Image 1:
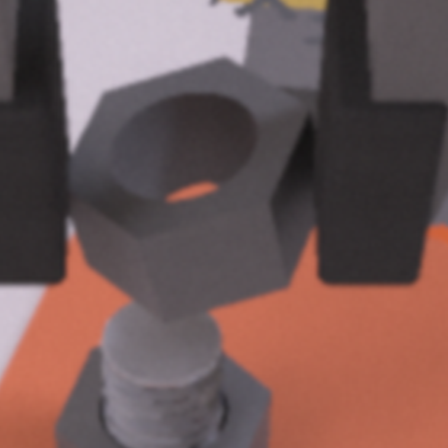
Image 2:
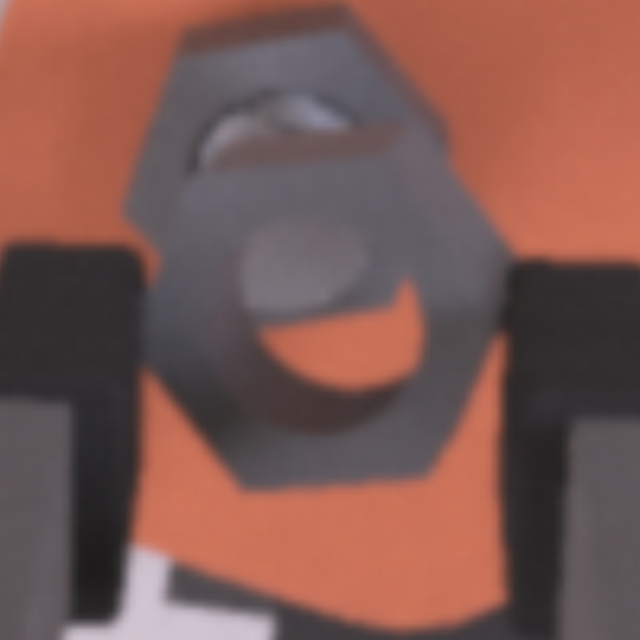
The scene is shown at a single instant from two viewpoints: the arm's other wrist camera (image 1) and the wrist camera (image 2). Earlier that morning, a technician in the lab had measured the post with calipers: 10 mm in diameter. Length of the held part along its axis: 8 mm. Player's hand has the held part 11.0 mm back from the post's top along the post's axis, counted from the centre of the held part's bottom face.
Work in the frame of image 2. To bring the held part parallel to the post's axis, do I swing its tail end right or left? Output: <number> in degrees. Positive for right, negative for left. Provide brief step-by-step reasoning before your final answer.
Leading end at (347, 283)
10 mm back along its center line: (304, 336)
If it were straight, that would be at (346, 340)
The difference has a component of 42.2 px left
At about 21.09 px/mm, that's 42.2 / 21.09 = 2.0 mm
Its tail end leans asin(2.0 / 10) = 12° that way, so its leading end points right
=> +12
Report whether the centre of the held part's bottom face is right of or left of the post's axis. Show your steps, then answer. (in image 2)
Leading end at (347, 283), post at (282, 224)
Gap along the axis ≈ 11.0 mm
Pushed straight on, it lands at (348, 226)
Its miss has a component of 66.7 px right
Scale that way ≈ 18.95 px/mm
Offset = 66.7 / 18.95 = 3.5 mm
=> Right
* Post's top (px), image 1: (161, 337)
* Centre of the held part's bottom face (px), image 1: (206, 233)
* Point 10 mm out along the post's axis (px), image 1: (159, 243)
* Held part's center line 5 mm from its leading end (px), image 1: (193, 182)
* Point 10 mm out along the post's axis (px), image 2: (277, 275)
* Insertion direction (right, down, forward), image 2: [0.00, -0.30, 0.95]
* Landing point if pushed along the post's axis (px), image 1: (206, 337)
